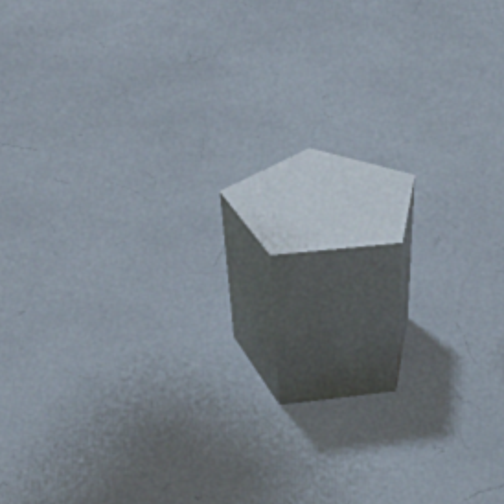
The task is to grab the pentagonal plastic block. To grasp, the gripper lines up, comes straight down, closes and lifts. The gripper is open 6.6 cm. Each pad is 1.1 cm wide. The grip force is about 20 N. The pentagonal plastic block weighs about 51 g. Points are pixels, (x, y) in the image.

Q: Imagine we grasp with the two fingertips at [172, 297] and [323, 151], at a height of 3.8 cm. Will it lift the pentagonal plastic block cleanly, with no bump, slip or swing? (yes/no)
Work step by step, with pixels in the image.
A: Way in: clear.
The fingers overlap it by 0.5 cm from their tips.
Width at the pads: 3.4 cm
Once gripped, the pads press on it about 20° from head-on.
Weight: about 51 g
Center of mass: [325, 277], 1.4 cm horizontally from the middle of where it's gripped
The pads can hold that.
Answer: yes
